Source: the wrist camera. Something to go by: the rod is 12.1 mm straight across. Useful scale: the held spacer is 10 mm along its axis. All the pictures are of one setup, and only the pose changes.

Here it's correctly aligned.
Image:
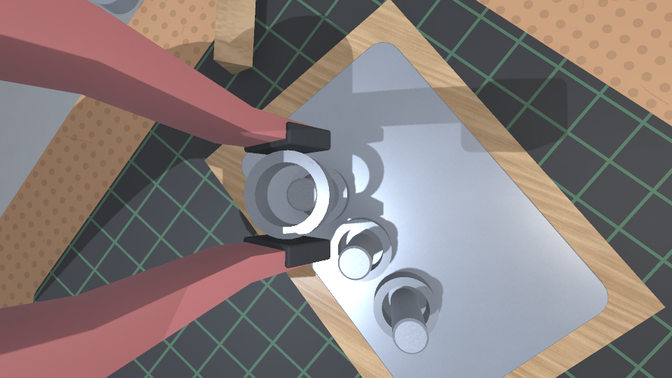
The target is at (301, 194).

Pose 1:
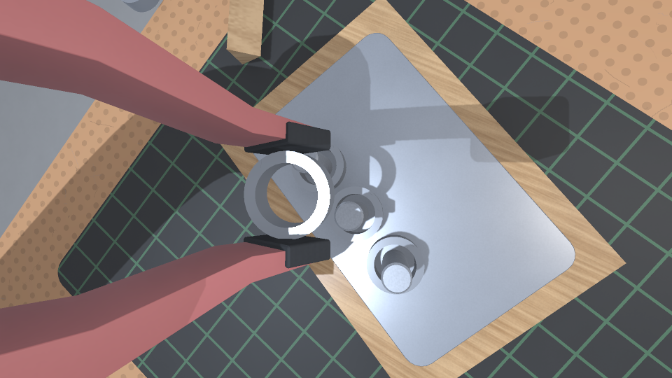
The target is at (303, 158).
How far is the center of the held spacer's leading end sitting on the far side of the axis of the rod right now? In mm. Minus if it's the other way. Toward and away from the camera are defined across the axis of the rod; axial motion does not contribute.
-8.7
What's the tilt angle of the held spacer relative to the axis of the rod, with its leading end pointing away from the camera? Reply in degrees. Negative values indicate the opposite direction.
+3
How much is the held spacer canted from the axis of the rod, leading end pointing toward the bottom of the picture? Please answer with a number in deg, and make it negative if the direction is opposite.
-5
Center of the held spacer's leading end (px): (295, 193)

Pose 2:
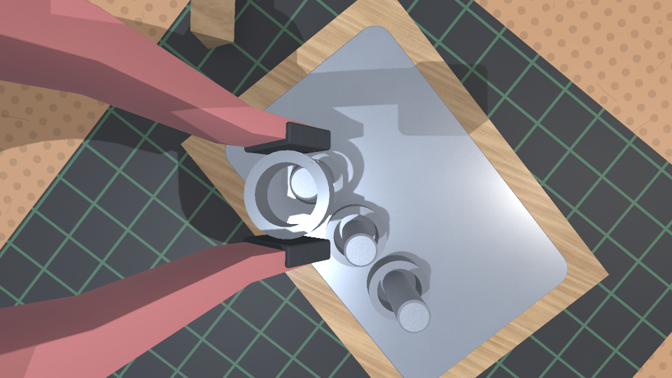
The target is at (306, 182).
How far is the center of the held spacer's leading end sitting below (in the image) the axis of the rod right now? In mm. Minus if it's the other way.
+3.9
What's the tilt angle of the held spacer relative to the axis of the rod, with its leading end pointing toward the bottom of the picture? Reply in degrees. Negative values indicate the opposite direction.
+3
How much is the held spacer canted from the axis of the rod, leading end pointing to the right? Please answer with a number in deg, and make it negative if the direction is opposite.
+9
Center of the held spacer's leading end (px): (295, 194)

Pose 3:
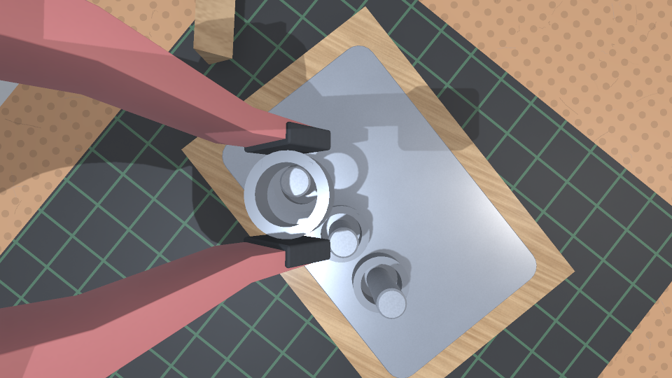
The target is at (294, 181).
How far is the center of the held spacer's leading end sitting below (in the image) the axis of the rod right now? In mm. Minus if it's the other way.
+4.9
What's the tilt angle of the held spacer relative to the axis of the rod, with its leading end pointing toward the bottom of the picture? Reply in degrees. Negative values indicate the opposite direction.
+1
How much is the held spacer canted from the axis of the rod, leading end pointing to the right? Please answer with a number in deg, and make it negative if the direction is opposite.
+10
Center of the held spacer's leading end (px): (295, 194)

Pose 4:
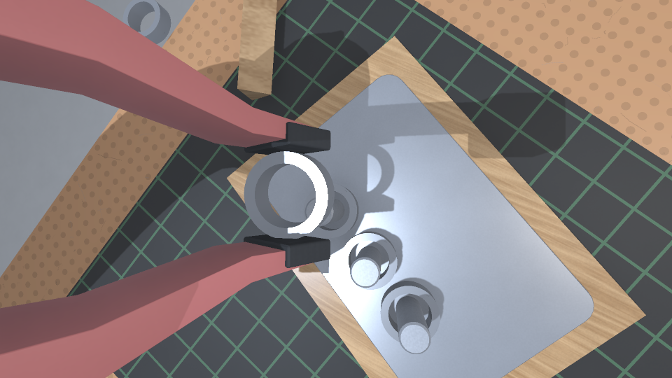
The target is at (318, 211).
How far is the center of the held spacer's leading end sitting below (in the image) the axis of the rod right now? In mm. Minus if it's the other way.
-6.7
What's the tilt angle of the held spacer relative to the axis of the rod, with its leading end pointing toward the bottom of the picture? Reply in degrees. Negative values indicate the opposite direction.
-7
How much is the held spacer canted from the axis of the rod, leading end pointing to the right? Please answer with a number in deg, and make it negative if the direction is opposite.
+2
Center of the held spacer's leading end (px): (295, 193)

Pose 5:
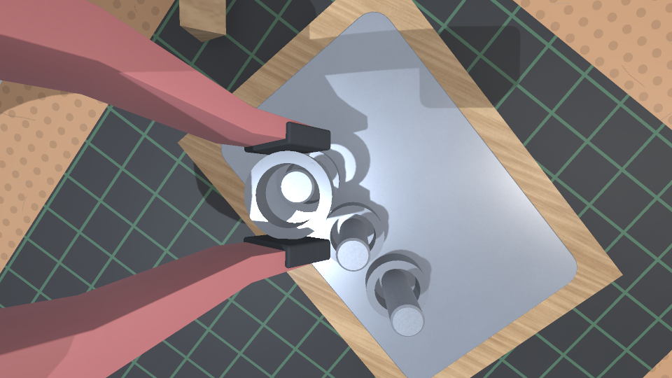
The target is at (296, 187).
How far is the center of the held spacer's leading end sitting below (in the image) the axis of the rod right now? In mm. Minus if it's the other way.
+1.9
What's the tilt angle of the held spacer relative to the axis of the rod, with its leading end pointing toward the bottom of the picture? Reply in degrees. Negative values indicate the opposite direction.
+3
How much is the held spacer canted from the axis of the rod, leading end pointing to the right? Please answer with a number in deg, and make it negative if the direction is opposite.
+2
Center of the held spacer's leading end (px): (294, 193)

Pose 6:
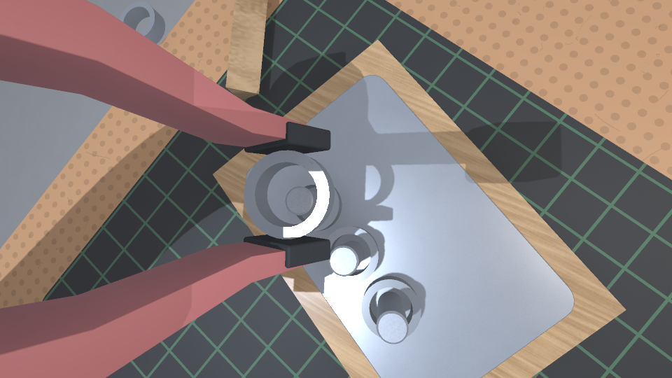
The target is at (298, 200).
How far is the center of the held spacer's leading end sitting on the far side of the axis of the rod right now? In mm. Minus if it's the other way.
-5.5
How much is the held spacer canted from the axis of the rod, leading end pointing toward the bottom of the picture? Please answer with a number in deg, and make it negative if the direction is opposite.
-5
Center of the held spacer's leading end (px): (295, 194)

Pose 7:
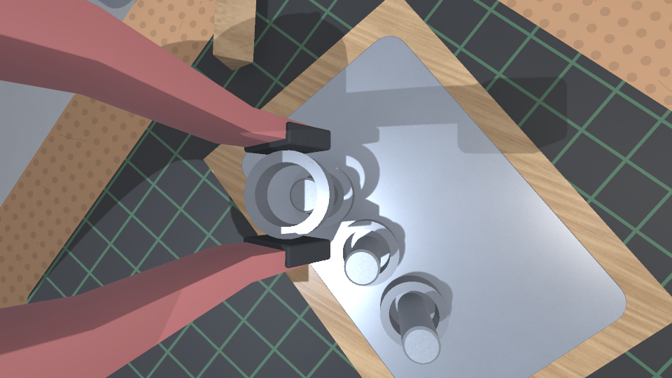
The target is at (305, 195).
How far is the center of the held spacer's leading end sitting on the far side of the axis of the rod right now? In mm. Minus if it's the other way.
+3.0
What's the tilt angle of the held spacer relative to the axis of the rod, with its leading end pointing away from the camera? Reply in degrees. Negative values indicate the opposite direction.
0
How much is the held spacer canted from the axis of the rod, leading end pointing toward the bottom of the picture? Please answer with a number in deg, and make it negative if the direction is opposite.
0
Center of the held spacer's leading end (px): (295, 194)
